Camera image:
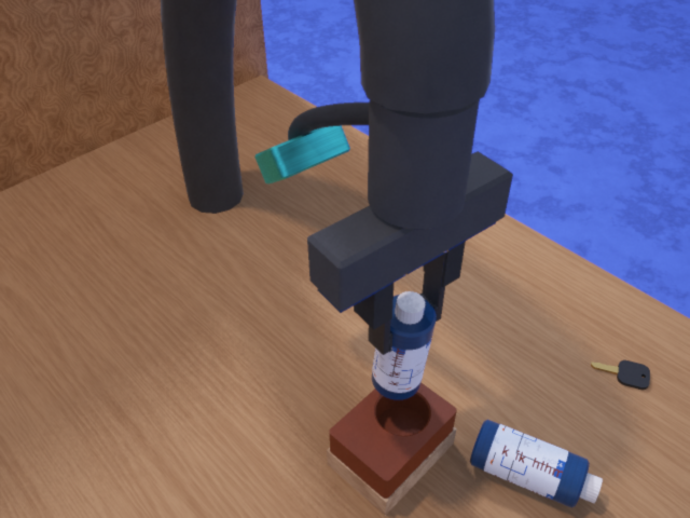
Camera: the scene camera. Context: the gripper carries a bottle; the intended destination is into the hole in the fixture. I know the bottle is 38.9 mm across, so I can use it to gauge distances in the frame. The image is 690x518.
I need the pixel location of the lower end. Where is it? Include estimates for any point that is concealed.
(395, 379)

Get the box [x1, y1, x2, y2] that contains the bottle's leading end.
[373, 361, 417, 398]

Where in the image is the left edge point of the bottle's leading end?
(373, 376)

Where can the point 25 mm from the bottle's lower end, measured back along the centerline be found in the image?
(399, 361)

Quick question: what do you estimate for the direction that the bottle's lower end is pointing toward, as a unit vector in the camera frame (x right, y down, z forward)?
[-0.05, 0.68, 0.73]

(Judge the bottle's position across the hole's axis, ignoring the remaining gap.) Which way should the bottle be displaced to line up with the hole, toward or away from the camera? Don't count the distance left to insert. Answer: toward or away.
toward

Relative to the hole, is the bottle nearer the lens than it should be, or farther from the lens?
Farther

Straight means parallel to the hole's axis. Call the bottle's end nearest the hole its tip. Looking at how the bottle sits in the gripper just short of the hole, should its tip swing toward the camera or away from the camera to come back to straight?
Its tip should swing 2° toward the camera.

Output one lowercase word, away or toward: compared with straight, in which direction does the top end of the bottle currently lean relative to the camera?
toward

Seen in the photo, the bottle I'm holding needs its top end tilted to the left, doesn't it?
Yes

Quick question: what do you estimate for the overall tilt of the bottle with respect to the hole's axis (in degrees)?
4
